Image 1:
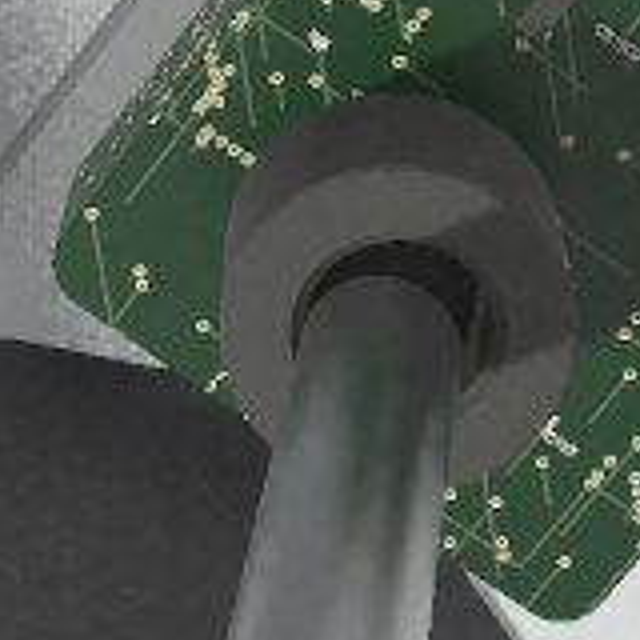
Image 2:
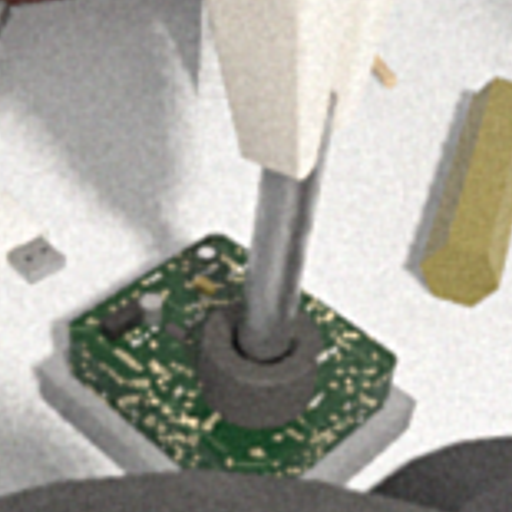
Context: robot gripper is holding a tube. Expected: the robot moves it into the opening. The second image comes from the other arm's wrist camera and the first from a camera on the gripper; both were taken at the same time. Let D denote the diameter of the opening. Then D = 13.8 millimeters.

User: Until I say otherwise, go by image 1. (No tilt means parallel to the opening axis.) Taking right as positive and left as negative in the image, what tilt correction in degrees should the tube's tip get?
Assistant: -6°

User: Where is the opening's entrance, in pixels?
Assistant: (398, 334)

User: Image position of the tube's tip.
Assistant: (381, 349)

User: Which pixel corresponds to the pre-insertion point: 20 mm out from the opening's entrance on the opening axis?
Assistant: (407, 468)

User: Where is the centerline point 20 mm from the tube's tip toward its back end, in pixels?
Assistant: (354, 491)

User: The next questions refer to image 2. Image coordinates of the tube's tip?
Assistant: (264, 337)

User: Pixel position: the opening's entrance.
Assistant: (262, 338)

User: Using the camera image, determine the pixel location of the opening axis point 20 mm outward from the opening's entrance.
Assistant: (271, 271)

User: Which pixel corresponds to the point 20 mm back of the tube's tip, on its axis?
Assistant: (274, 277)

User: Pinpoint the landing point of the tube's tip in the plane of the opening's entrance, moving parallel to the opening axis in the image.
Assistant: (263, 342)

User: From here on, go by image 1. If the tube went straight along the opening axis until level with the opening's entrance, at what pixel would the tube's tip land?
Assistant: (380, 338)

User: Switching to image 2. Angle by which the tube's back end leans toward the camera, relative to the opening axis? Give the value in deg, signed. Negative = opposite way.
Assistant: +6

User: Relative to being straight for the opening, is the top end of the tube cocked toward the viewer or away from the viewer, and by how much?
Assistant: Toward the viewer, 6°
